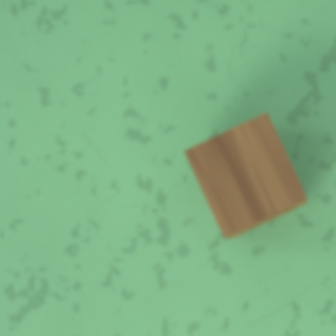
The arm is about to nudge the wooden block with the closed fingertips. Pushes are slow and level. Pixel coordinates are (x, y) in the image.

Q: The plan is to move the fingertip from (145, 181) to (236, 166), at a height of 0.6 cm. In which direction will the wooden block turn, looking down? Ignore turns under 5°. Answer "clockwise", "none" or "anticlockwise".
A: clockwise
